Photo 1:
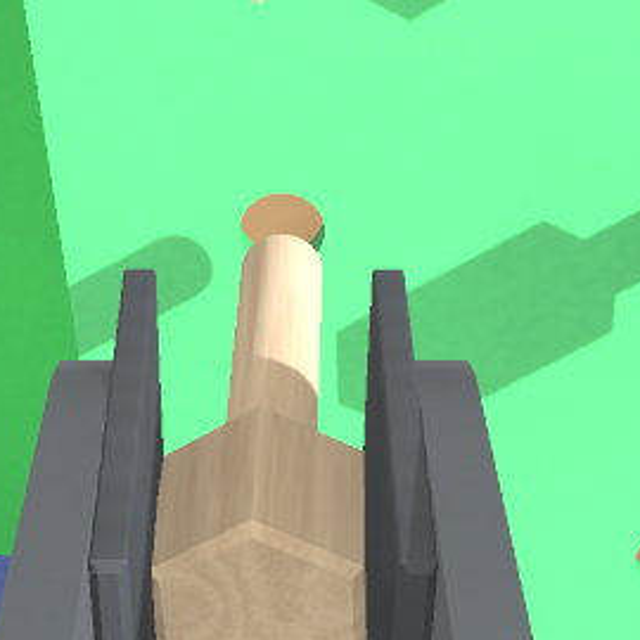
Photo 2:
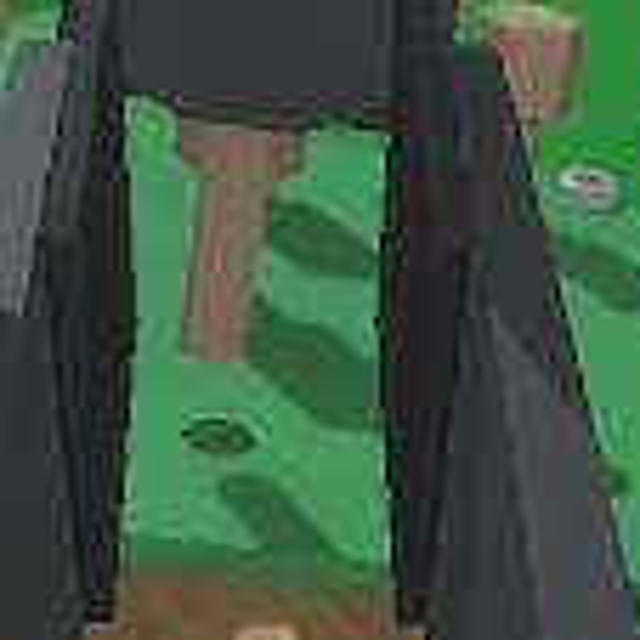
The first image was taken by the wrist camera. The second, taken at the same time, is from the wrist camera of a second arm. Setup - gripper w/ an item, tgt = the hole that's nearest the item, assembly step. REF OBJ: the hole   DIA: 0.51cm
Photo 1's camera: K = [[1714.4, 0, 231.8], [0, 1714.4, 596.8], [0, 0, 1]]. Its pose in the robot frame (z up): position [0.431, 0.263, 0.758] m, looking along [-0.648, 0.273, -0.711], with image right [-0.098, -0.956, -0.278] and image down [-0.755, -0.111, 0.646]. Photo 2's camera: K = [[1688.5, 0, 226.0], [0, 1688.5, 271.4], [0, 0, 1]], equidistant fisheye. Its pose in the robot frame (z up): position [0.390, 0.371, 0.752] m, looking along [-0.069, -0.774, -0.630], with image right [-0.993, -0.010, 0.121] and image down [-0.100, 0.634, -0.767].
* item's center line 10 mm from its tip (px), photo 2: (229, 209)
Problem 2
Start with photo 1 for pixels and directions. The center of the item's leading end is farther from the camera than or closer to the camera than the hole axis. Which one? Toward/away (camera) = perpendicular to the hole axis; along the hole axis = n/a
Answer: closer
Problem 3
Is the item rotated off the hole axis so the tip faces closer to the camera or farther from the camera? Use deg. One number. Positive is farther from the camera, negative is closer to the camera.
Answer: +0.2
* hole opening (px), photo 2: (219, 437)
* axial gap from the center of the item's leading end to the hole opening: 6.7 mm
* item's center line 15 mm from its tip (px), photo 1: (271, 427)
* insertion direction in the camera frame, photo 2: [-0.13, 0.91, 0.40]
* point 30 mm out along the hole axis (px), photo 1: (285, 557)
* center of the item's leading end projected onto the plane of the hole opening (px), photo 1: (281, 211)
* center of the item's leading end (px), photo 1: (281, 270)
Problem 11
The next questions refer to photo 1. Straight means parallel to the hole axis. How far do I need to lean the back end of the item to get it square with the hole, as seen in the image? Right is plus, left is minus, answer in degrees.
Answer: 2.3°
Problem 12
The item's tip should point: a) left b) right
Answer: a
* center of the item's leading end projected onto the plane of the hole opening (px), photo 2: (199, 435)
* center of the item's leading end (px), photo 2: (211, 347)
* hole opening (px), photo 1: (281, 232)
